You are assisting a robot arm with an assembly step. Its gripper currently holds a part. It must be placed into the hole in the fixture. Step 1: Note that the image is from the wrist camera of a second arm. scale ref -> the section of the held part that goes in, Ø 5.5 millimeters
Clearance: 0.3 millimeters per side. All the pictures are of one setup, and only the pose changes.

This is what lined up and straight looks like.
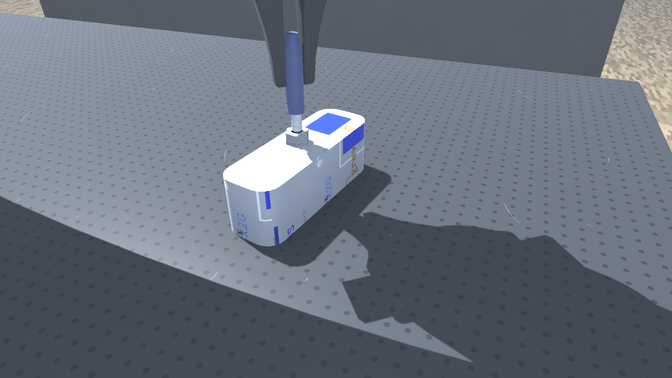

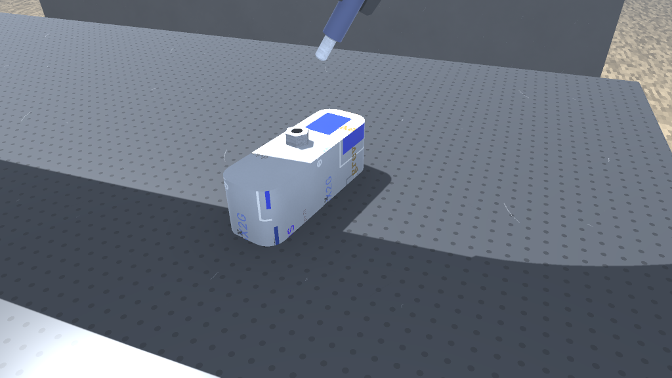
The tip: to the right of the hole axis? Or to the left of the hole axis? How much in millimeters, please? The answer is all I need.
12.3 mm right
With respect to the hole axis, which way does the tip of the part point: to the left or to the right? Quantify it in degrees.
30° left
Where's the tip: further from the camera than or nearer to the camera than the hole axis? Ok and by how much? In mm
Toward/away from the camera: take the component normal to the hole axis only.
19.7 mm nearer
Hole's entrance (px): (297, 130)
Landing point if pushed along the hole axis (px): (321, 147)

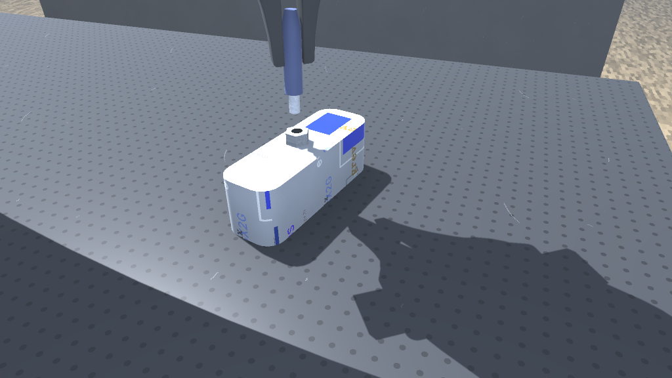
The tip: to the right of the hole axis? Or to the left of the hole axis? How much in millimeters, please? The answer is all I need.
0.6 mm left
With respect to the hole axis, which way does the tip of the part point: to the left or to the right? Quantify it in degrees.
1° left
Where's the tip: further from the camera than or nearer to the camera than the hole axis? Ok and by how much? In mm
1.5 mm nearer
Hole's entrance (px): (297, 130)
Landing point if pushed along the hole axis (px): (295, 132)

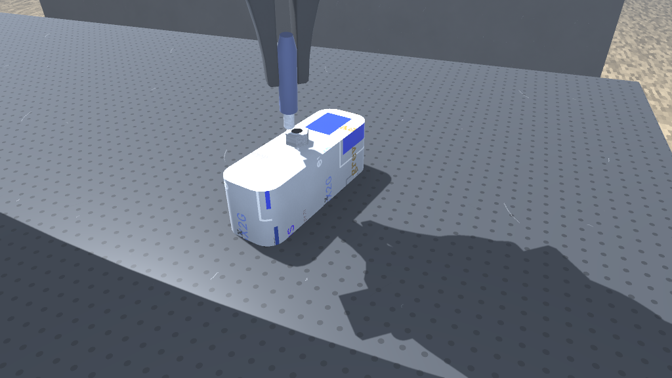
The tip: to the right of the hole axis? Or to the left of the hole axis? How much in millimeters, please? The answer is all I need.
3.9 mm left
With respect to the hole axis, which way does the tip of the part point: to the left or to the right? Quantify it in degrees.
2° left
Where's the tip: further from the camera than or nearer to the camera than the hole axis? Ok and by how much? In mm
1.5 mm nearer
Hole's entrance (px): (297, 130)
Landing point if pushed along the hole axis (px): (289, 132)

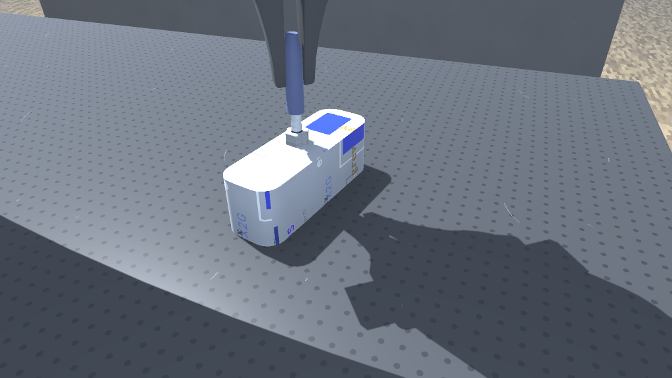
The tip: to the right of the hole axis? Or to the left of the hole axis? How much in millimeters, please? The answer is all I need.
0.1 mm left
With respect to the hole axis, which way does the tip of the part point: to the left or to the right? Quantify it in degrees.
0°
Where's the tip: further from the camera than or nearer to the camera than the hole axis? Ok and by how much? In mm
0.2 mm nearer
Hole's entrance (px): (297, 130)
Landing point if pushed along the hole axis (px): (296, 131)

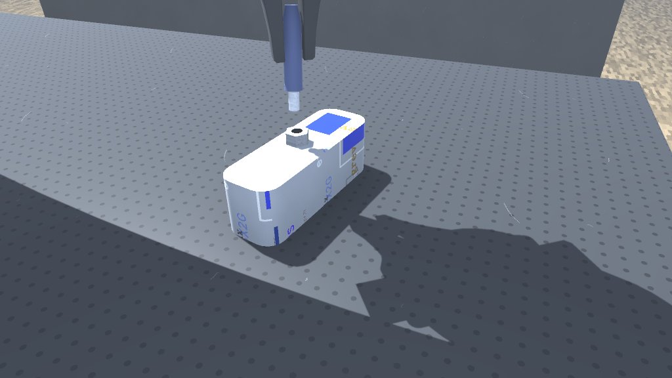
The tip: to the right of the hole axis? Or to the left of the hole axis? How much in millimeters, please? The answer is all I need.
0.8 mm left
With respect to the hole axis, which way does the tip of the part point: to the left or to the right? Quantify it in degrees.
2° left
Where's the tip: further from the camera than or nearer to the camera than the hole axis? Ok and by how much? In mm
1.6 mm nearer
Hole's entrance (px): (297, 130)
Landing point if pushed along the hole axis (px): (295, 132)

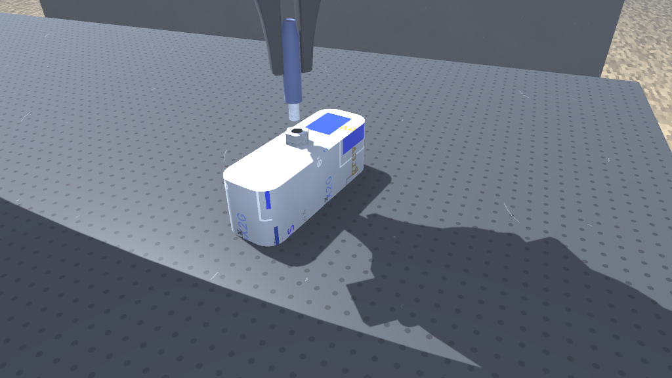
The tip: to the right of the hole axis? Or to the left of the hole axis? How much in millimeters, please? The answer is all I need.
0.9 mm left
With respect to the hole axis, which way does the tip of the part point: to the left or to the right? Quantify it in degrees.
0°
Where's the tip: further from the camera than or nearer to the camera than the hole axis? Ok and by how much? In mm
1.1 mm further
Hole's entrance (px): (297, 130)
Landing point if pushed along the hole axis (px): (295, 130)

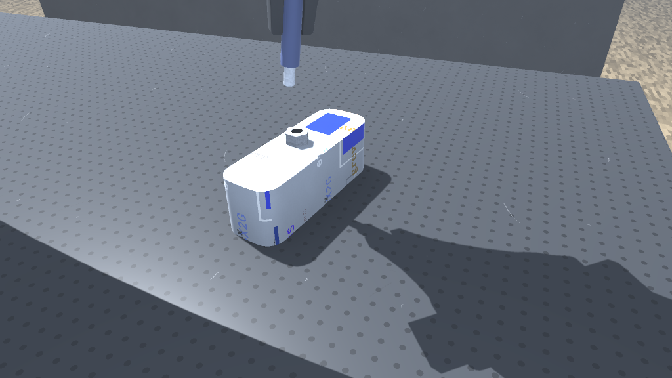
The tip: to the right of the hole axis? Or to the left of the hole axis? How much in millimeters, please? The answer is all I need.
2.7 mm left
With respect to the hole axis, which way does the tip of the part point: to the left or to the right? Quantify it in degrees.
6° left
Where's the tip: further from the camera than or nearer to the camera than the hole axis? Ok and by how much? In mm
1.6 mm nearer
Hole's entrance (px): (297, 130)
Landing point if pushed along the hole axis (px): (292, 132)
